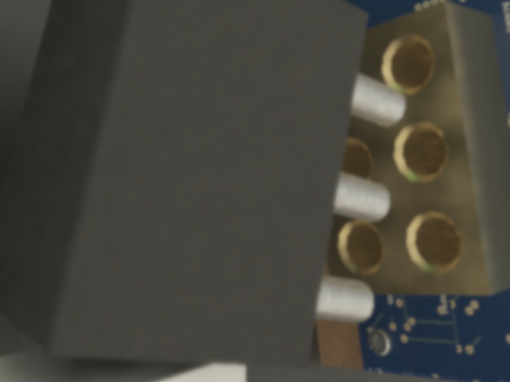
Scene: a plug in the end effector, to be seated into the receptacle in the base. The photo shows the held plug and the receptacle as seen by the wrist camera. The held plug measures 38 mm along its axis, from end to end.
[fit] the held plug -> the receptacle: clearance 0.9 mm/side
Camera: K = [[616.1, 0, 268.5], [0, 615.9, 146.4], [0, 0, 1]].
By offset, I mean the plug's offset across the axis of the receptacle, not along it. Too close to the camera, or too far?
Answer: Too far.
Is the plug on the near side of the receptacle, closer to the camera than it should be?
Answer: No
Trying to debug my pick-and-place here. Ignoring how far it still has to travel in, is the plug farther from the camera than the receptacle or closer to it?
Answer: Farther
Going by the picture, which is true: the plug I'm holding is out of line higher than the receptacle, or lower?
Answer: lower
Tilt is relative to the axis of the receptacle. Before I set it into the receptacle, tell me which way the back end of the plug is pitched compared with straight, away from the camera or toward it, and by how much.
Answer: Away from the camera by 7°
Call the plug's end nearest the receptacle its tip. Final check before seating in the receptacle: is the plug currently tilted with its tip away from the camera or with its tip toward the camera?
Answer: It is tilted with its tip 7° toward the camera.
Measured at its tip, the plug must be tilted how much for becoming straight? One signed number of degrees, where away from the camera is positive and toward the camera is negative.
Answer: +7°
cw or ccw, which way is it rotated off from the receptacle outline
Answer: cw
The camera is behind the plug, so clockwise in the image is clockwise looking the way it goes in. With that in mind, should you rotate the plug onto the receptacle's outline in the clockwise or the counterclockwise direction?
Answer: Rotate it in the counterclockwise direction.
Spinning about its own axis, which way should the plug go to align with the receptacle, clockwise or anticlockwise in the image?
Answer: It should go anticlockwise.
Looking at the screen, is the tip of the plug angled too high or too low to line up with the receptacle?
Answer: Too low
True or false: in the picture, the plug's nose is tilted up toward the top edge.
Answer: False
